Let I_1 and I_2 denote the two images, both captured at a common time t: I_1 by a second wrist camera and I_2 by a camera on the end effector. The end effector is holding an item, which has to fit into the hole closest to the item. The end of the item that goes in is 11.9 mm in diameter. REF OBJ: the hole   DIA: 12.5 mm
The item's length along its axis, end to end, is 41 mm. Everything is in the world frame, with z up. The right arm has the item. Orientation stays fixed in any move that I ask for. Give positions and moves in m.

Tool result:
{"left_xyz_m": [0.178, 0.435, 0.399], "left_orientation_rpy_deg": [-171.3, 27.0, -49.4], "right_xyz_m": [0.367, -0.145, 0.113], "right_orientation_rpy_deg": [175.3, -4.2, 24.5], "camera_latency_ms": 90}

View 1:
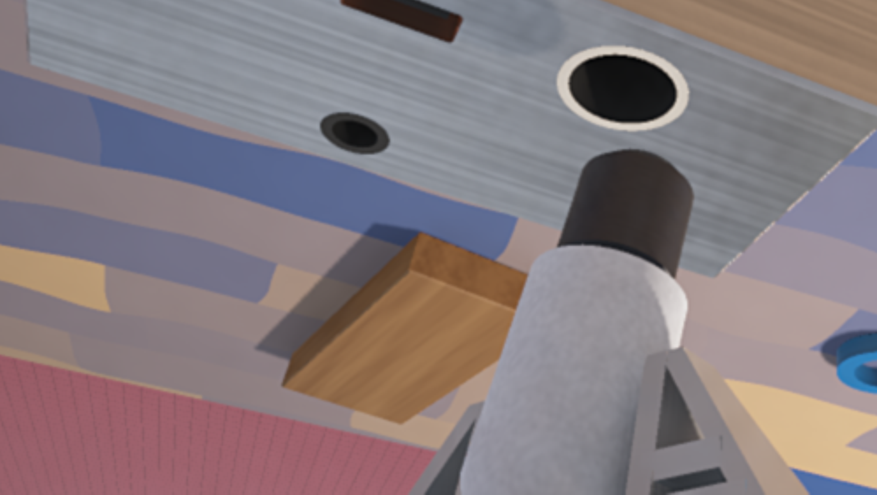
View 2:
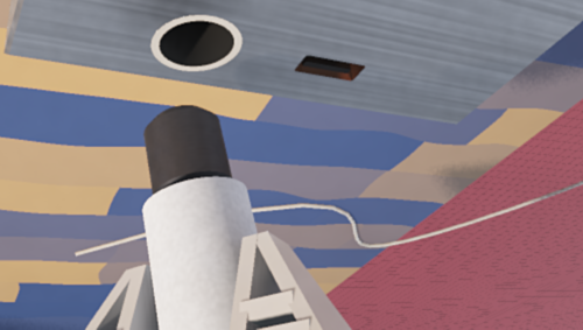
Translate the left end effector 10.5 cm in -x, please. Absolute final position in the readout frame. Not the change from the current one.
[0.073, 0.435, 0.399]

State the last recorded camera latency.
90 ms

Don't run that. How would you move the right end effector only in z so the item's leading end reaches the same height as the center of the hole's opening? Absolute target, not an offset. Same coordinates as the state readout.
[0.367, -0.145, 0.100]
